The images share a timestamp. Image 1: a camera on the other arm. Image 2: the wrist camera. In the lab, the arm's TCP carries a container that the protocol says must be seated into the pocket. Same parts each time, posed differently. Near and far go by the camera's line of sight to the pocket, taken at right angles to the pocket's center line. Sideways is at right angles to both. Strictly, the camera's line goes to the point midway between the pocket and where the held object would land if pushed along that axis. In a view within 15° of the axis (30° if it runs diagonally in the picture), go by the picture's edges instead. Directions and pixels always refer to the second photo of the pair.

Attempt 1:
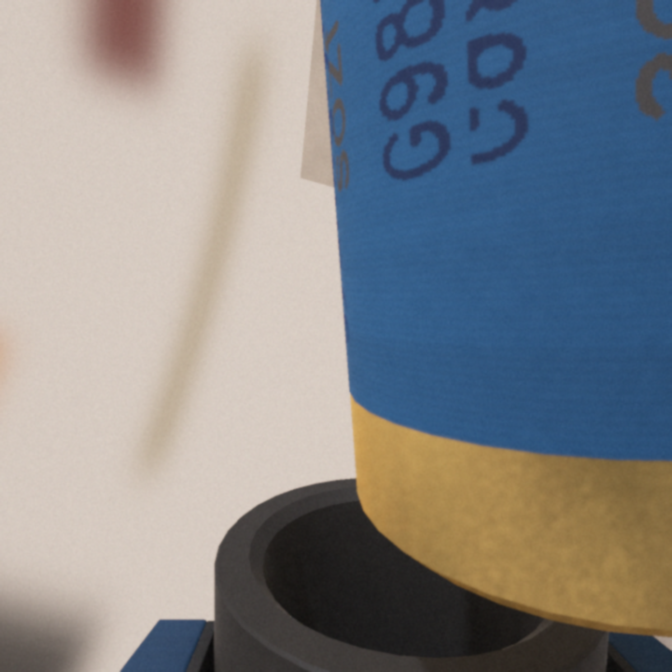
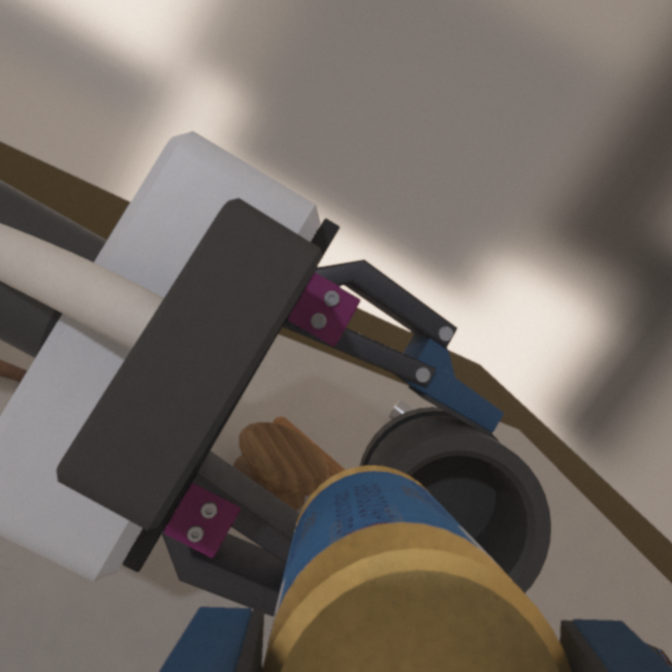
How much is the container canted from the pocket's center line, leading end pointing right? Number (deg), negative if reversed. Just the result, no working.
-3
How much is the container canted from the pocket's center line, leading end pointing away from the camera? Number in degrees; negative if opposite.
6
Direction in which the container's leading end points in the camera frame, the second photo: [-0.04, 0.16, 0.99]
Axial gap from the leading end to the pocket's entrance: 19.6 mm

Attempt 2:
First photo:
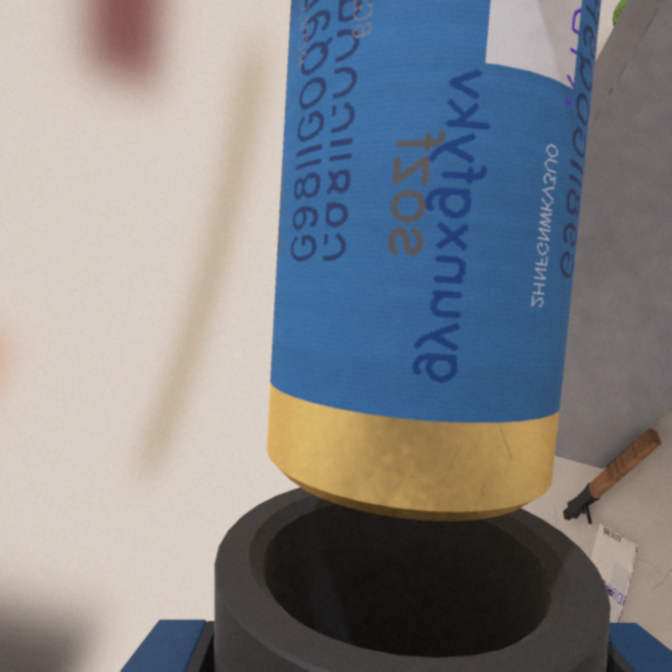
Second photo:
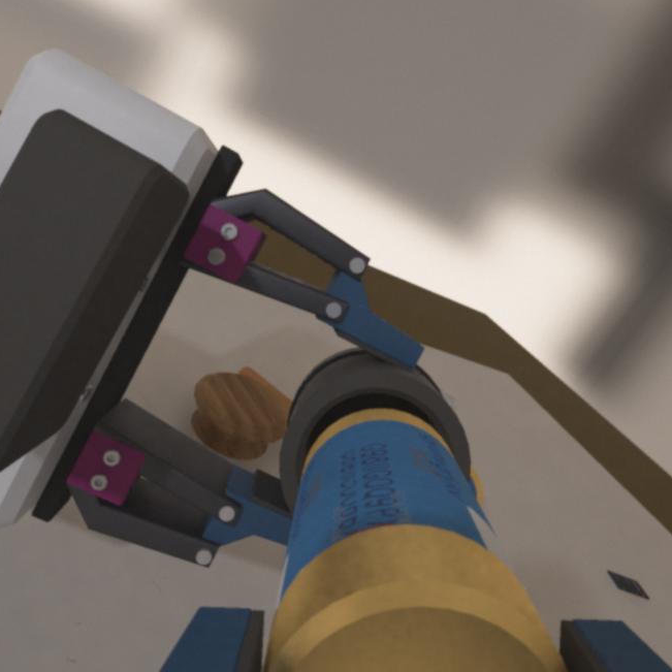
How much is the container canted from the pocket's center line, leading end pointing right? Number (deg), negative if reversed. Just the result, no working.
1
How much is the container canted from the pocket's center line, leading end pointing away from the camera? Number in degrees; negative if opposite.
-2
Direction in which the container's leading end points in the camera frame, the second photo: [-0.01, -0.08, 1.00]
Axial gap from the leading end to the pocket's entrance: 12.7 mm

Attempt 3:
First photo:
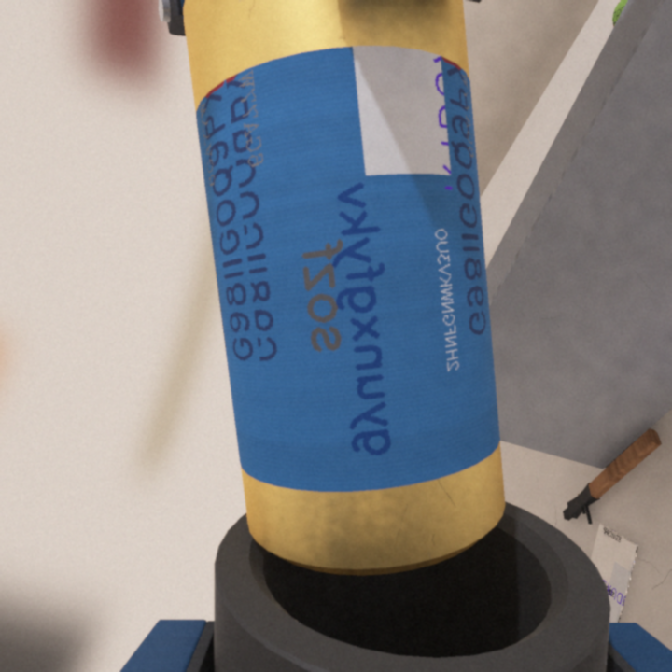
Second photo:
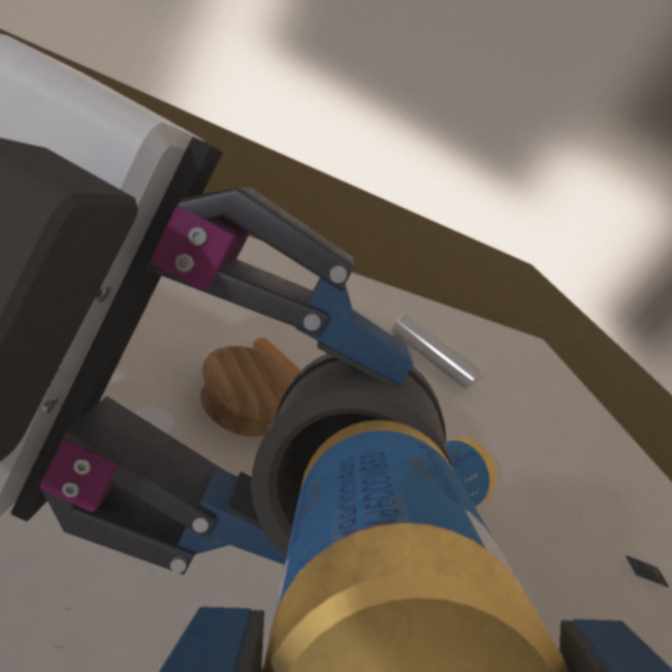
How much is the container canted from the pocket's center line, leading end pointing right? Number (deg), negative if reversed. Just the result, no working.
-4
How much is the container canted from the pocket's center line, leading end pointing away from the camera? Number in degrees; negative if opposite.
6
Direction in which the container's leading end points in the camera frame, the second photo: [-0.01, -0.03, 1.00]
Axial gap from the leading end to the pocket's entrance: 2.6 mm
